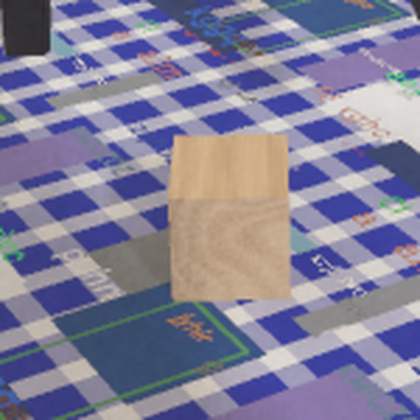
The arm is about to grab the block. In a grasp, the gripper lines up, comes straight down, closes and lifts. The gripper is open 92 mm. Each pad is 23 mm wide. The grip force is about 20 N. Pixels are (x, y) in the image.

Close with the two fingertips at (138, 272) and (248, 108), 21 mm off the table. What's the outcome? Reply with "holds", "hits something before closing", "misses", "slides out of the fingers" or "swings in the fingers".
holds
